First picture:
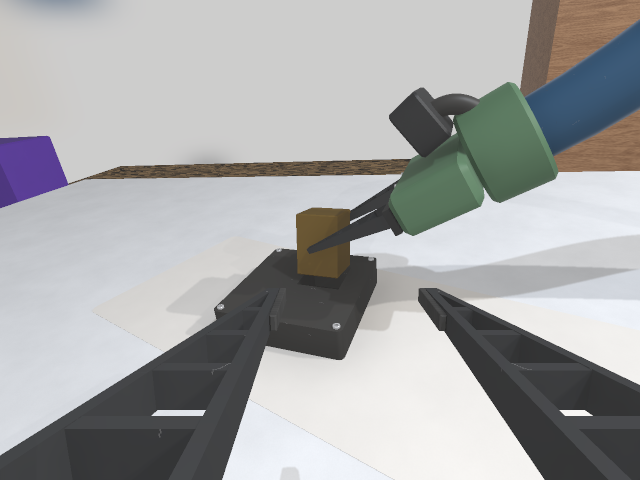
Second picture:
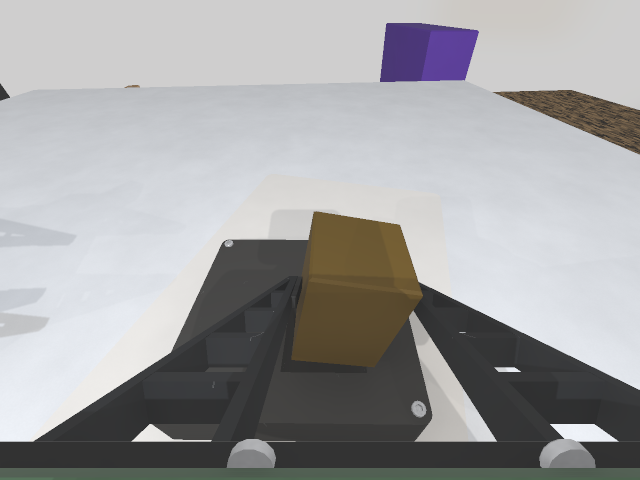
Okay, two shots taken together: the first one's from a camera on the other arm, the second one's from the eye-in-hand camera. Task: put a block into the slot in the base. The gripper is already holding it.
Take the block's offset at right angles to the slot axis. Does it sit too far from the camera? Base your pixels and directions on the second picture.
Yes.

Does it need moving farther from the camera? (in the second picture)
No.

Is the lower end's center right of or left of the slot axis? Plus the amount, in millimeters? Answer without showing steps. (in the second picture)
right, 4.2 mm

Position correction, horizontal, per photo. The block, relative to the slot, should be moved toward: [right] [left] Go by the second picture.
Left

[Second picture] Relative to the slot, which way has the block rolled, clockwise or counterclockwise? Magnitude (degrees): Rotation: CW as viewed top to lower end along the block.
counterclockwise, 1°

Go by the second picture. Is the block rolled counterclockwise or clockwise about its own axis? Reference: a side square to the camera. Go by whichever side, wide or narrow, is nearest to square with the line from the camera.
counterclockwise

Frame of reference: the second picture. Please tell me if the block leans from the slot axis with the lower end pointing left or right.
left

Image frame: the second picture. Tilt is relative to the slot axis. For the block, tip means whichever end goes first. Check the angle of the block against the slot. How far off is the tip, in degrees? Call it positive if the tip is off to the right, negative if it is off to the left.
-11°

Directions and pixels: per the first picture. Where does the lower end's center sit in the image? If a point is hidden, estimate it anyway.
(324, 269)

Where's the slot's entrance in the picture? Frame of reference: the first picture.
(324, 275)

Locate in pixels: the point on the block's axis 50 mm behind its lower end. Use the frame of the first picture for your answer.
(324, 218)

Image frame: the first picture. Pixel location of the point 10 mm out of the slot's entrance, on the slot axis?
(323, 266)

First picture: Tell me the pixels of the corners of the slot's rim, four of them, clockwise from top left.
(313, 263), (351, 267), (338, 289), (296, 284)

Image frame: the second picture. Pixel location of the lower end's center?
(332, 326)

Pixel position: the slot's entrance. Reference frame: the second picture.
(324, 333)

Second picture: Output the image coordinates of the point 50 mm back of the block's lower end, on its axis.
(358, 258)

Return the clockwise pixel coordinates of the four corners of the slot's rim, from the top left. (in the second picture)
(290, 301), (360, 301), (367, 373), (280, 372)

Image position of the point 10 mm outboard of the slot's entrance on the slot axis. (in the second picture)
(324, 322)

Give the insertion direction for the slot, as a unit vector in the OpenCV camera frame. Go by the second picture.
[0.00, 0.75, 0.66]

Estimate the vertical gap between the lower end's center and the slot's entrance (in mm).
3.7 mm

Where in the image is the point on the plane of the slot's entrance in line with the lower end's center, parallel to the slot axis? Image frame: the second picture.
(332, 330)

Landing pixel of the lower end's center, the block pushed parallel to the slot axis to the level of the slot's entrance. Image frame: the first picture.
(324, 273)
